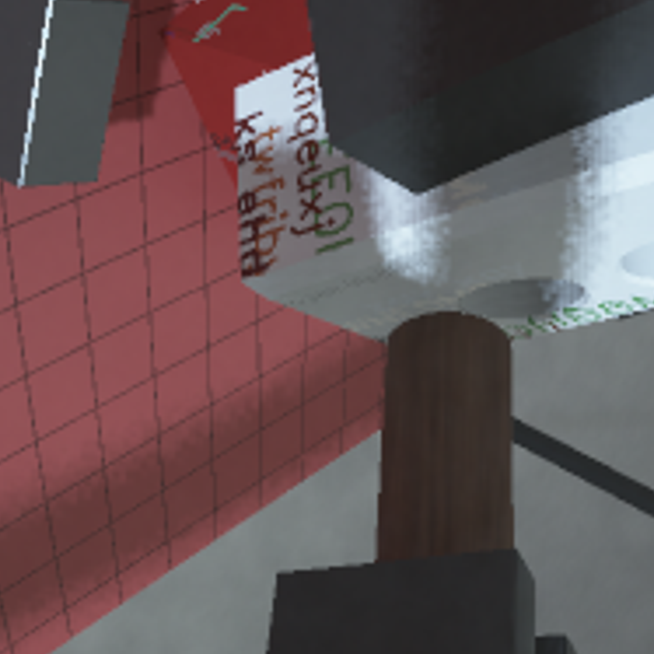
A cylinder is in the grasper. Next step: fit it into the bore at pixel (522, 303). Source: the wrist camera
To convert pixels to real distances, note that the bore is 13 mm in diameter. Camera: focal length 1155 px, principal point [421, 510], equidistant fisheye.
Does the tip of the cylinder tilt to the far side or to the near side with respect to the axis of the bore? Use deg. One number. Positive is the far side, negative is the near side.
18.0
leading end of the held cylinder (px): [449, 348]
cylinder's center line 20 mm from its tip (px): [445, 526]
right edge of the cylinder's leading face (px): [511, 346]
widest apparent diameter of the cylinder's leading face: 124 px
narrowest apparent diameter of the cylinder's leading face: 71 px
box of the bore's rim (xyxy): [459, 280, 584, 323]
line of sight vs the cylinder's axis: 55.2°
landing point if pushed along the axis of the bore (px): [445, 310]
